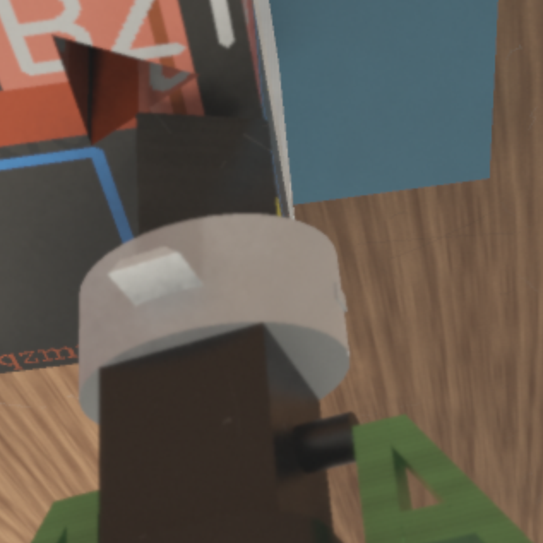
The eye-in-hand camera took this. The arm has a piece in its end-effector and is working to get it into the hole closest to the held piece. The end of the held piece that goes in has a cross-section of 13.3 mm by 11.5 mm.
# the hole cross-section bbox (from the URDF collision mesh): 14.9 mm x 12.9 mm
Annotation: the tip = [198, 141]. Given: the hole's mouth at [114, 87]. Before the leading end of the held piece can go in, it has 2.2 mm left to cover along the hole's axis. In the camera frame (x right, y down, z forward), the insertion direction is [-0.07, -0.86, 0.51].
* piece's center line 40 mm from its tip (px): [219, 490]
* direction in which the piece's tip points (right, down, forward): [-0.08, -0.87, 0.48]
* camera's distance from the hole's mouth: 12.3 cm
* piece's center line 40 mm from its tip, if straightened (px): [215, 483]
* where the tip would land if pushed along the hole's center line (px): [197, 125]

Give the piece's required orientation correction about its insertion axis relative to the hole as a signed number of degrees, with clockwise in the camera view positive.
14°

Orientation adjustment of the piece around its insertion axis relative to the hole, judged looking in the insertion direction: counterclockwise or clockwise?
clockwise

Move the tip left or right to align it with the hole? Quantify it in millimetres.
left, 8.3 mm

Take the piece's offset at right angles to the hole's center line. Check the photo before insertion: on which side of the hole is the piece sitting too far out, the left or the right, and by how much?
The right, 8.3 mm

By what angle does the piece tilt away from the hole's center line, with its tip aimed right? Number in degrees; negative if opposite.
-1

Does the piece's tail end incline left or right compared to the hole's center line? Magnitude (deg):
right, 1°

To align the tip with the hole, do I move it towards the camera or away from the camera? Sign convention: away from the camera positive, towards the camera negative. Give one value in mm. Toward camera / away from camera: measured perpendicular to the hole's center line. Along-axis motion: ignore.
-5.1

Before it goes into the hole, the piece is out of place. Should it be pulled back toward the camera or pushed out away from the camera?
Pulled back

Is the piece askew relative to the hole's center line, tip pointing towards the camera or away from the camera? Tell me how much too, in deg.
towards, 2°

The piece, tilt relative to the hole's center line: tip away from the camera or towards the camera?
towards
